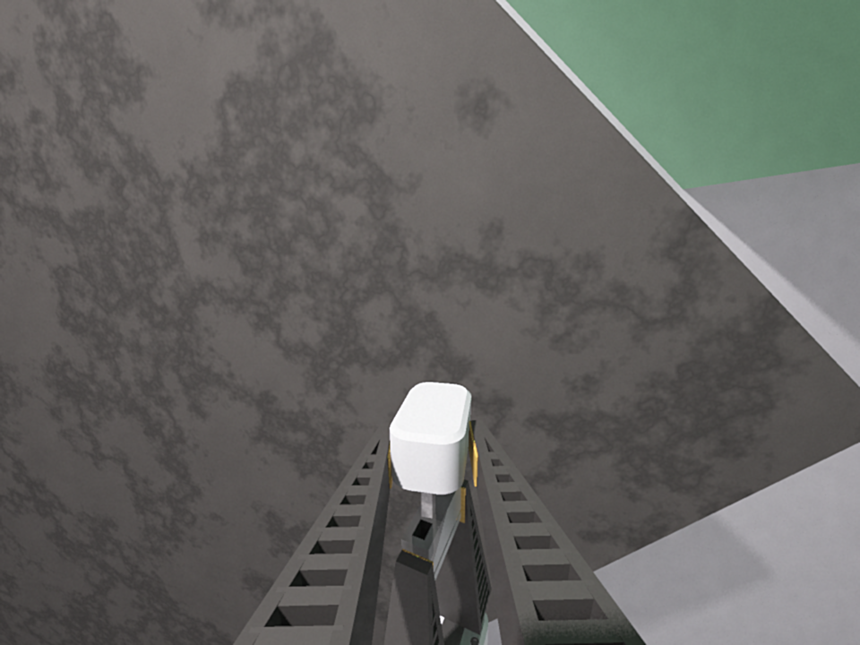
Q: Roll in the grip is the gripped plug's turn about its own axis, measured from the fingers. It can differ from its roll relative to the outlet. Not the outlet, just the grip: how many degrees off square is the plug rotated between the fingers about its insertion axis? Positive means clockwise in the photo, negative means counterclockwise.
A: 11°

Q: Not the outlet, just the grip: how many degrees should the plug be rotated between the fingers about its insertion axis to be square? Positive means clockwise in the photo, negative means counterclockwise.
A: -11°

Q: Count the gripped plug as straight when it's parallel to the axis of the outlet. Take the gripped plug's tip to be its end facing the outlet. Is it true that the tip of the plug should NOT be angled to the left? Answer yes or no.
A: yes

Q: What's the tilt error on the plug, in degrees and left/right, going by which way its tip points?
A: 2° left

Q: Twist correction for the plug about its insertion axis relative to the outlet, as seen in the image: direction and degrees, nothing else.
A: clockwise 13°

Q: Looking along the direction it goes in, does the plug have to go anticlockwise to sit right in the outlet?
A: No

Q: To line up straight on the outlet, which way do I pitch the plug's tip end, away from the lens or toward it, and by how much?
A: Away from the lens, 5°

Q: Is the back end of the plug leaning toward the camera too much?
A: No

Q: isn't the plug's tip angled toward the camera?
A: yes
